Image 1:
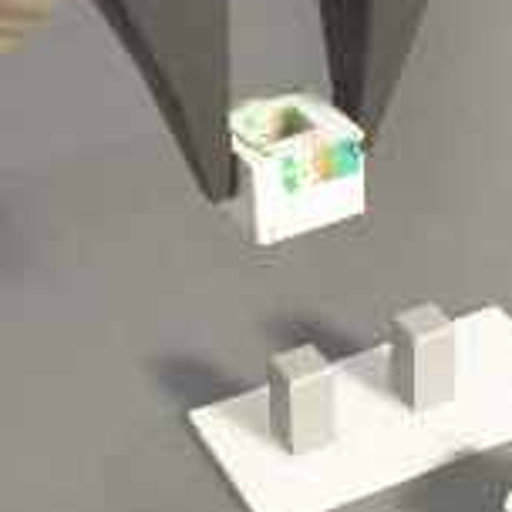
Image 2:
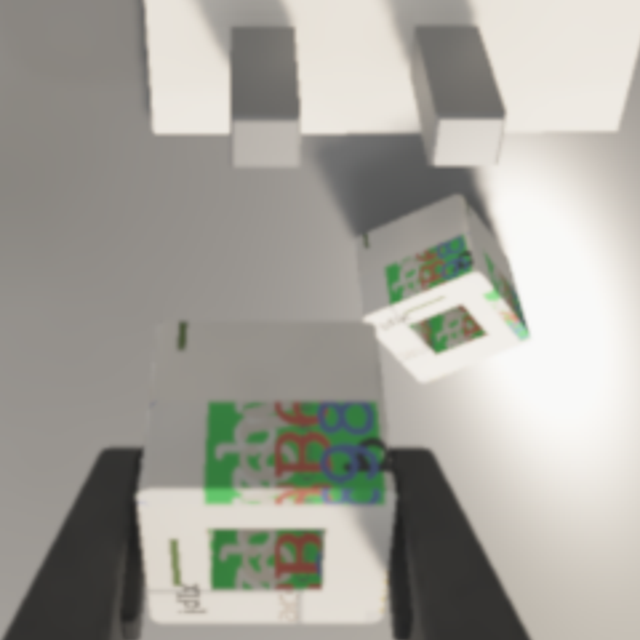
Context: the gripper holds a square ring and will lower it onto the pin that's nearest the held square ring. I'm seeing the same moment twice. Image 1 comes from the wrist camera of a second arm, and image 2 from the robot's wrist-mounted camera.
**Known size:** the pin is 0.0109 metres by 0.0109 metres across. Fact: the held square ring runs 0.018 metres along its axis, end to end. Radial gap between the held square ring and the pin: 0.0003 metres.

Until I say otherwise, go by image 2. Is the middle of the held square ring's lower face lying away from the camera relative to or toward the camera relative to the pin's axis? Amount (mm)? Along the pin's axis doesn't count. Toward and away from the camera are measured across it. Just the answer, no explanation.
toward, 2.8 mm
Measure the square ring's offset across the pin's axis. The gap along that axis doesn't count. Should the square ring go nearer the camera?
No
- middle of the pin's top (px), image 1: x=300, y=362
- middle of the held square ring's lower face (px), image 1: x=286, y=201
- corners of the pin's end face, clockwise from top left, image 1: x=271, y=357, x=310, y=343, x=330, y=368, x=291, y=381
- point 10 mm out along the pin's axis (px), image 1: x=299, y=326
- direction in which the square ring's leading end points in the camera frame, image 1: [0.08, 0.85, 0.52]
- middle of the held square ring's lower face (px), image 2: x=266, y=388
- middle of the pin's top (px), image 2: x=265, y=144
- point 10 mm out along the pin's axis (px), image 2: x=266, y=195
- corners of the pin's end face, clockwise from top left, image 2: x=233, y=121, x=297, y=120, x=295, y=166, x=233, y=166
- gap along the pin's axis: 40.8 mm
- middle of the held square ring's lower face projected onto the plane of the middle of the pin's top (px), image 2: x=261, y=130
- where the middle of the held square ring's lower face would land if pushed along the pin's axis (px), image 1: x=292, y=356
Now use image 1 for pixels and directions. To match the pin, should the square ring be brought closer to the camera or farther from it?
Closer
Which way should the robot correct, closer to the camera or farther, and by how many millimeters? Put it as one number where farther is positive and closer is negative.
-2.2 mm
